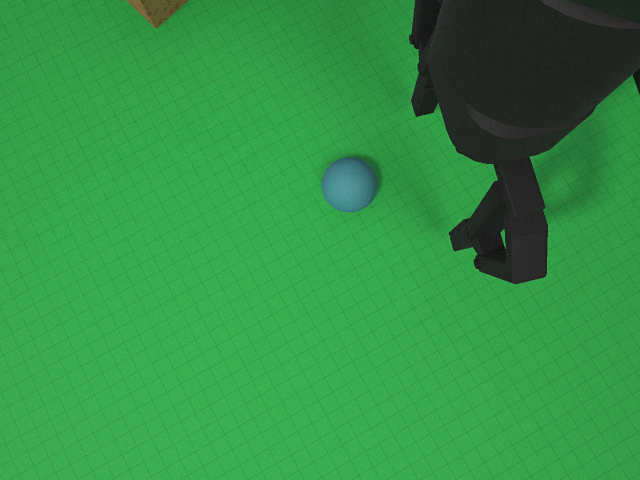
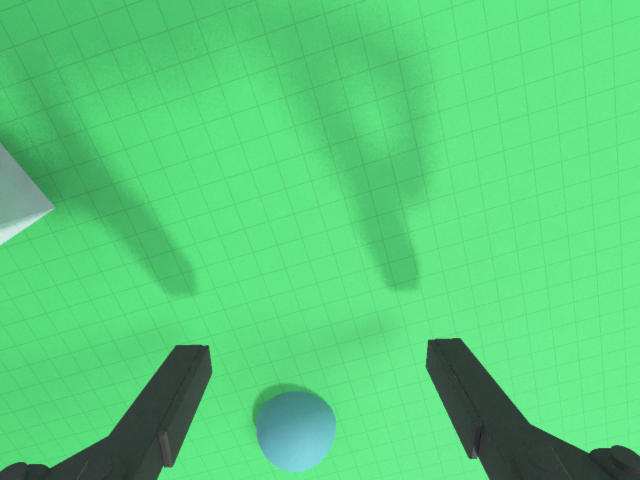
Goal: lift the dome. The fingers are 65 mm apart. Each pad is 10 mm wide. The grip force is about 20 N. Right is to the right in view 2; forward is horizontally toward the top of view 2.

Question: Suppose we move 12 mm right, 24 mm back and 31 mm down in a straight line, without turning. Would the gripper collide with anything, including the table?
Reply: Yes
